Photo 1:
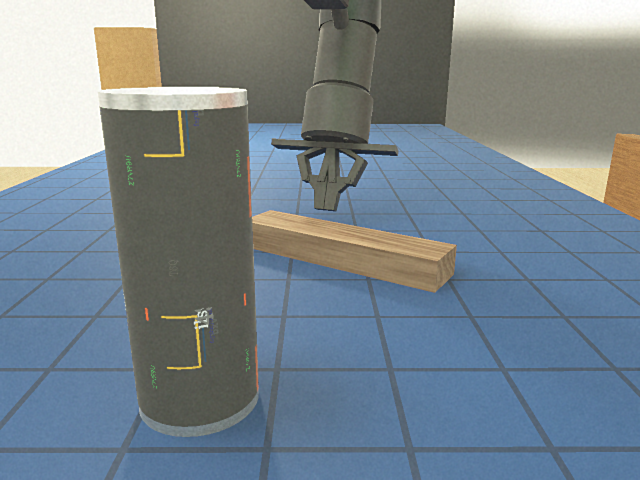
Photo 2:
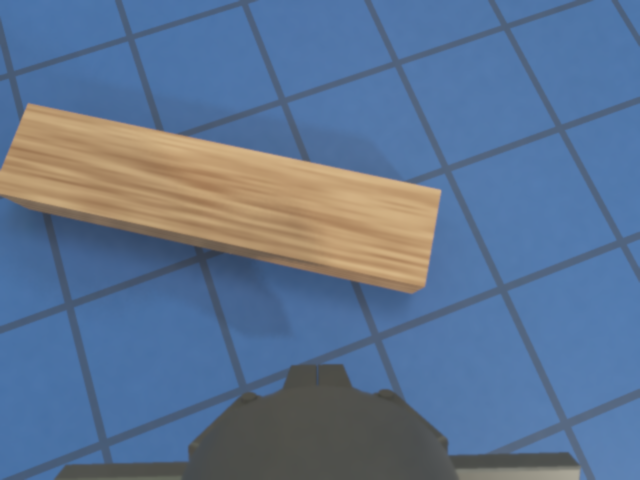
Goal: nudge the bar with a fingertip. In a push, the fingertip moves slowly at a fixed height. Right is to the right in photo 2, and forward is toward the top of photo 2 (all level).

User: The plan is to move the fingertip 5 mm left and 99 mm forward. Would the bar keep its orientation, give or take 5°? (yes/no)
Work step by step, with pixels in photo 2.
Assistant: The push goes from (317, 378) to (305, 123).
In photo 2, it goes mostly up.
The center of mass is at (223, 200). Projected to the push's height, it's at (219, 194).
The push's line passes right of the center of mass.
Pushing up, right of the center of mass, turns it counterclockwise.
Answer: no
